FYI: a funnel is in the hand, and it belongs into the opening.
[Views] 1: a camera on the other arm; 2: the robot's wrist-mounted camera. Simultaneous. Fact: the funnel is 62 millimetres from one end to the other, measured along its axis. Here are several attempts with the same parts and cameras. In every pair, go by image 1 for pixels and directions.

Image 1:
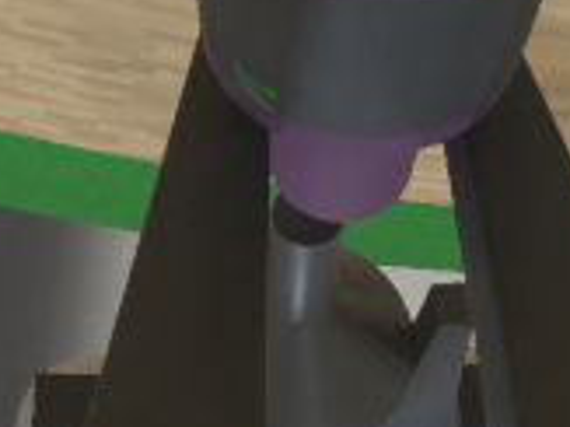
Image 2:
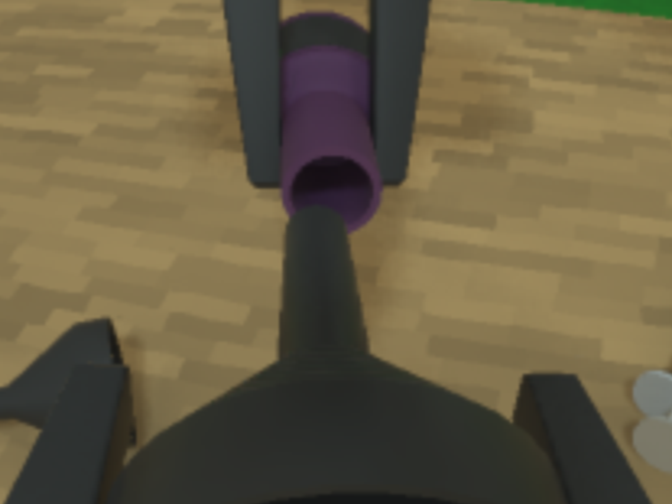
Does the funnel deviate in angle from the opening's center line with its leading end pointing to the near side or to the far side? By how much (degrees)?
0°
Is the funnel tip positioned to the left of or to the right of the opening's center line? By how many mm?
3 mm left
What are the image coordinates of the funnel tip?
[308, 213]
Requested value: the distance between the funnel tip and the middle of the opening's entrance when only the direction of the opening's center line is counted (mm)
12

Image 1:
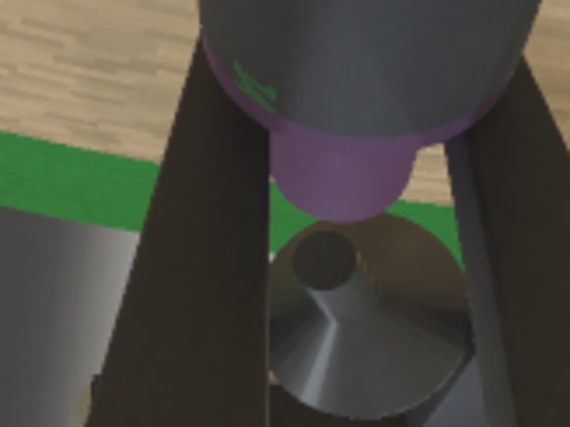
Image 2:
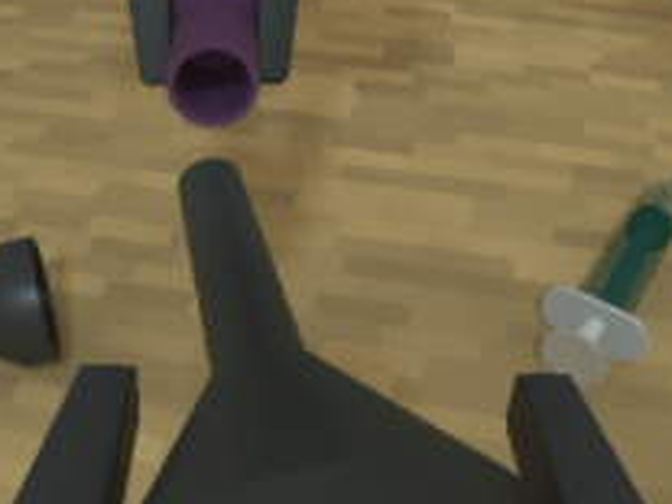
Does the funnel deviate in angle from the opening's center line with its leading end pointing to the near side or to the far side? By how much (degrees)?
12° to the near side
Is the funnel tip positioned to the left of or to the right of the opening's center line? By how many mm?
0 mm
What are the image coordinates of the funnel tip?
[324, 260]
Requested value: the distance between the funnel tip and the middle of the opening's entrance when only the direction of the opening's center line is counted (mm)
29
